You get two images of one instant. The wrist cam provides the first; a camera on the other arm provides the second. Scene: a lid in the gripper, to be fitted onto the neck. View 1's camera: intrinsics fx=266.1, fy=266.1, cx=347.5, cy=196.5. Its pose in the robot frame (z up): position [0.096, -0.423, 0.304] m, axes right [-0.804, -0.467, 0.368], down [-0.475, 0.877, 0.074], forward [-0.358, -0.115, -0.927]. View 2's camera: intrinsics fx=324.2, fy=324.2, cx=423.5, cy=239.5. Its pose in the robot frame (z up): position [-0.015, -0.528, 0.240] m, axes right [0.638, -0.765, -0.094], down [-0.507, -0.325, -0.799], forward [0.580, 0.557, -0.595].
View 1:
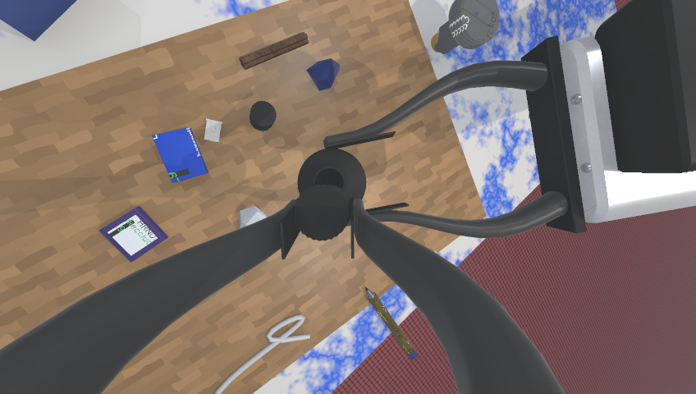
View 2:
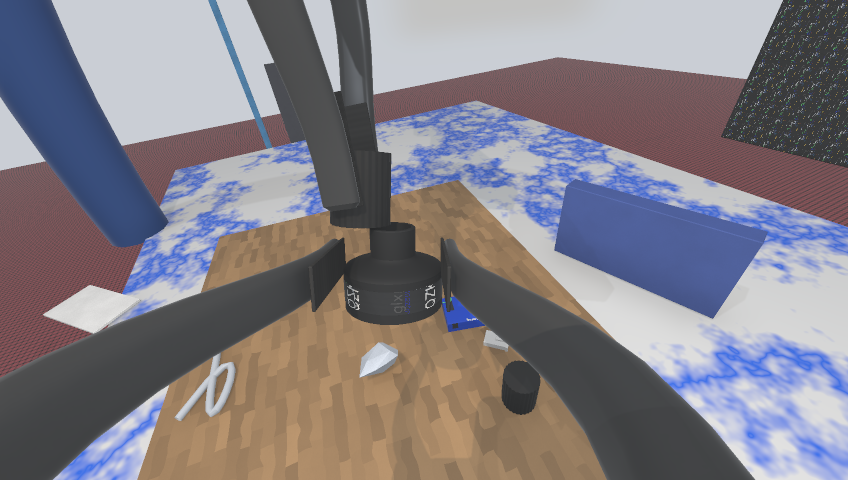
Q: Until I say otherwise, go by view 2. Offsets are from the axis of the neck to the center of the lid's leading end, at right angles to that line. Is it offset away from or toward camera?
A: Away
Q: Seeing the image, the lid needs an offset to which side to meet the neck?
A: The right
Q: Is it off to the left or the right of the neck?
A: left
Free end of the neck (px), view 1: (329, 183)
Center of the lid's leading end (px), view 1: (330, 208)
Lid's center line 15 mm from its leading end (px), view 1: (325, 210)
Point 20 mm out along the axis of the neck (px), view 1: (325, 183)
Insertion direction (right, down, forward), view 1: [0.02, -0.06, 1.00]
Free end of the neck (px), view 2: (392, 226)
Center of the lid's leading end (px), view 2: (360, 223)
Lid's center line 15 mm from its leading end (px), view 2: (360, 186)
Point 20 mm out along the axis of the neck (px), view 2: (391, 177)
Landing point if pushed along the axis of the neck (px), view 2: (360, 225)
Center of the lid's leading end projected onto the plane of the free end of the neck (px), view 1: (330, 207)
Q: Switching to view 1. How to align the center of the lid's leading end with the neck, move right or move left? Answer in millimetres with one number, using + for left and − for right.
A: 0
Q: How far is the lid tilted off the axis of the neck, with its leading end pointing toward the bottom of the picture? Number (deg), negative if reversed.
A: 1.5
